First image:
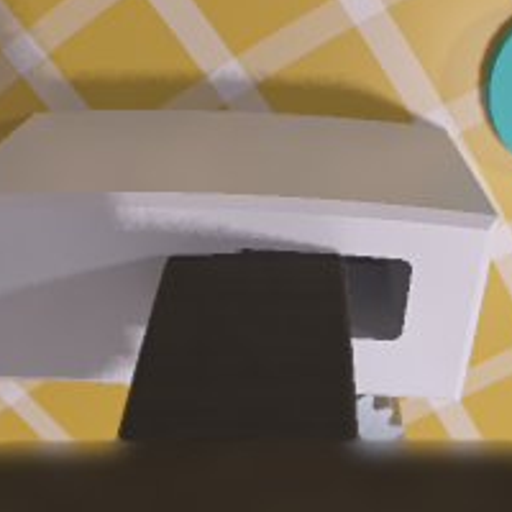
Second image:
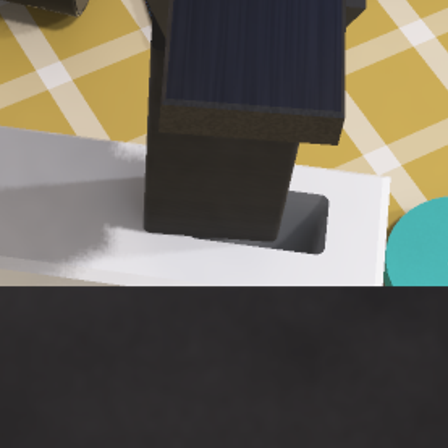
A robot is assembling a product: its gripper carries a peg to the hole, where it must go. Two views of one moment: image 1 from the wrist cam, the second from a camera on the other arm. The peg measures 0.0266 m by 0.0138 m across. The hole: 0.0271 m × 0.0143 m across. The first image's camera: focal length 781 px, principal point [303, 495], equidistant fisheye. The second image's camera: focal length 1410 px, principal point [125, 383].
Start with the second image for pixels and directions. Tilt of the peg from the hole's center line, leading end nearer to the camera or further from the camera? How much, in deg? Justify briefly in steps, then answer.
If it were straight, the peg would be seen about 34° from end-on
It's seen about 29° from end-on
Its tail end leans 34 - 29 = 5° nearer to the camera, so its leading end points further from the camera
=> further, 5°

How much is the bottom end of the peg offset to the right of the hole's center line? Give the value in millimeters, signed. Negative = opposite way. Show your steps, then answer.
Leading end at [211, 206], hole at [258, 216]
Gap along the axis ≈ 0.8 mm
Pushed straight in, it lands at [211, 209]
Its miss has a component of 47.8 px to the left
Scale that way ≈ 5.05 px/mm
Offset = 47.8 / 5.05 = 9.5 mm
=> -9.5

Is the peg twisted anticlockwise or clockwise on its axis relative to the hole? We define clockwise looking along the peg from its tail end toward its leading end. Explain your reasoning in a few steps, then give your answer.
Across its leading end, its midline runs from [144, 201] to [279, 211]
Matched to the hole, that would run from [145, 197] to [278, 215]
So it's rolled about 4° anticlockwise
=> anticlockwise
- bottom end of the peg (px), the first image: [256, 293]
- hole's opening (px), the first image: [318, 295]
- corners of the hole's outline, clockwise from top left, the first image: [230, 248], [413, 260], [401, 341], [228, 331]
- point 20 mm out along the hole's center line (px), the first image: [321, 365]
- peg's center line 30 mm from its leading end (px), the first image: [243, 425]
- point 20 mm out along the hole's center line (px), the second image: [270, 156]
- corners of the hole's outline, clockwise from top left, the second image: [195, 178], [329, 195], [324, 255], [186, 237]
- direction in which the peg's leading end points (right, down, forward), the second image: [-0.01, 0.37, 0.93]
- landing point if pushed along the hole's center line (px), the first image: [256, 290]
